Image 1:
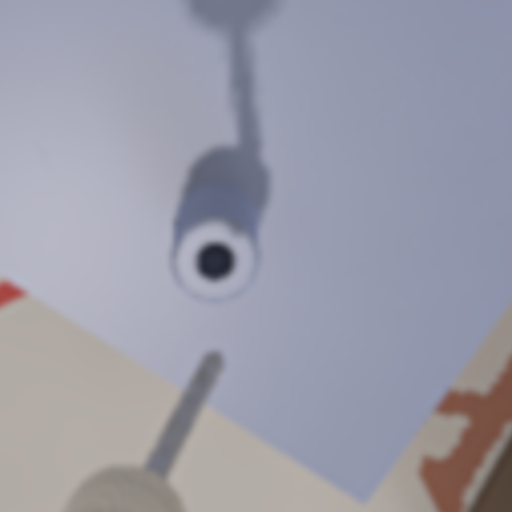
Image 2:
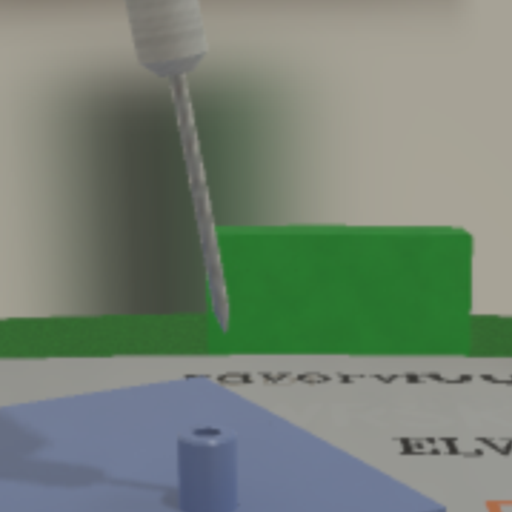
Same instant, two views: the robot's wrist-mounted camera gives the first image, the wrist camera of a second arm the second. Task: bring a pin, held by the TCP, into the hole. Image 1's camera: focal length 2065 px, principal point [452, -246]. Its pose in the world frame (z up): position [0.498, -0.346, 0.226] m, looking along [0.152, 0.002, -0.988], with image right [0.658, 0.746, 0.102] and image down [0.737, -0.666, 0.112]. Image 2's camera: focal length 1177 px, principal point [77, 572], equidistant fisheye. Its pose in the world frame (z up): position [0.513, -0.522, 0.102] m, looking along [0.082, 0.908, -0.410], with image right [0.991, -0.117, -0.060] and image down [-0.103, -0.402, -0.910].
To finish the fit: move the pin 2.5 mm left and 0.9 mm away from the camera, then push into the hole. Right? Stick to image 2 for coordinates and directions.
Not yet. Tilt the pin's back end 8 deg right and 6 deg away from the camera, pivoting on its leading end. Then make that move, and push it straight in.
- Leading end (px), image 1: [218, 352]
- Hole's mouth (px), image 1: [215, 261]
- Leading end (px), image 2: [225, 332]
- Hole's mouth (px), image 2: [206, 432]
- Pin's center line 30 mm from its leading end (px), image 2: [178, 81]
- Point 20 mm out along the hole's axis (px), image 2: [202, 269]
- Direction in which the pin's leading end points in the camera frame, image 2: [0.21, 0.85, 0.48]
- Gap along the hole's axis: 12.6 mm
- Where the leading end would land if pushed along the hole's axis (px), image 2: [227, 434]
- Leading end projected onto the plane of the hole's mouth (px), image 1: [220, 291]

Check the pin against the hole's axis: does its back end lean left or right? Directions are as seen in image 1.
Left
